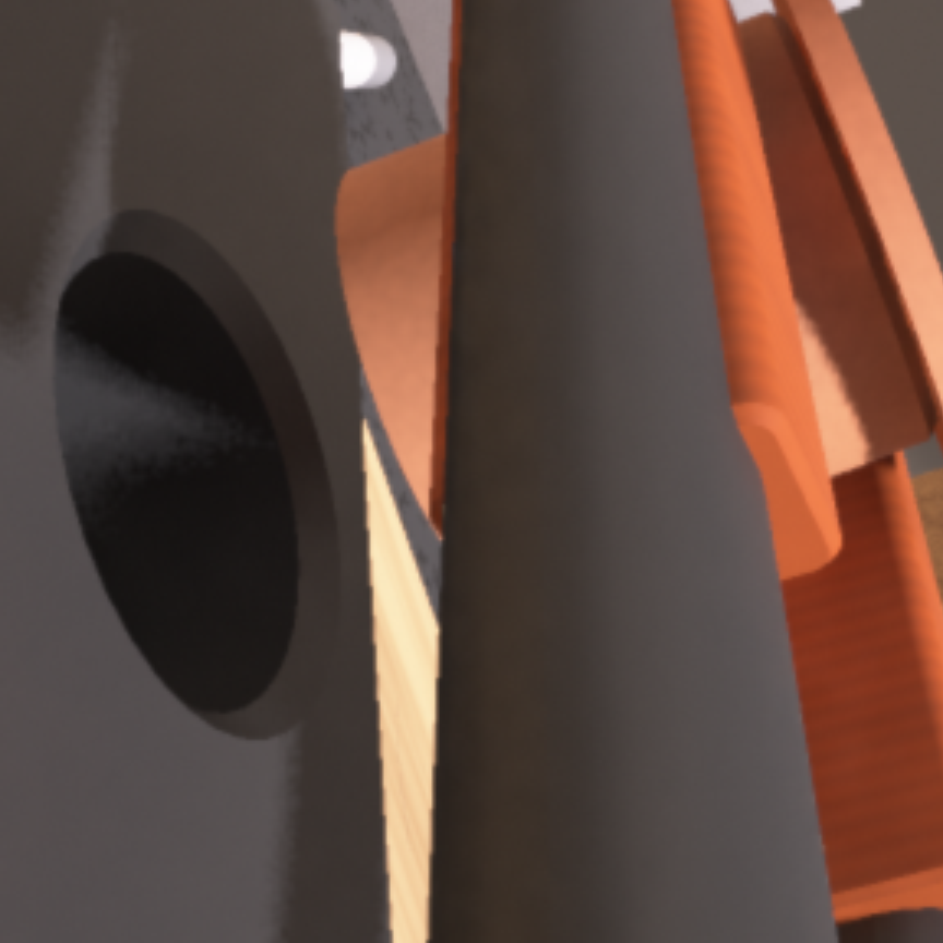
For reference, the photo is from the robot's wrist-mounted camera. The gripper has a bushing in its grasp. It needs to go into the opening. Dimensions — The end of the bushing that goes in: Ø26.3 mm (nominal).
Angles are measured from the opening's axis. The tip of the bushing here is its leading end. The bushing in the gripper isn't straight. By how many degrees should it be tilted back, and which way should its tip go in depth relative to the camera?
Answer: 3°, tip away from the camera
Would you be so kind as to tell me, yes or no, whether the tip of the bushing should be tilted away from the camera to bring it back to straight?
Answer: Yes
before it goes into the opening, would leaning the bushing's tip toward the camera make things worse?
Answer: yes
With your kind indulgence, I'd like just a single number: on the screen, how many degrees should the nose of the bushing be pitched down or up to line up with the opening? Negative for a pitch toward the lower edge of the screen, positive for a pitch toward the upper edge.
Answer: +2°
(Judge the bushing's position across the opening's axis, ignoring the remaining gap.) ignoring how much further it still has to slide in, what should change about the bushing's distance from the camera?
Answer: make it closer
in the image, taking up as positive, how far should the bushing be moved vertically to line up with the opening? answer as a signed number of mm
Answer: -0.8 mm
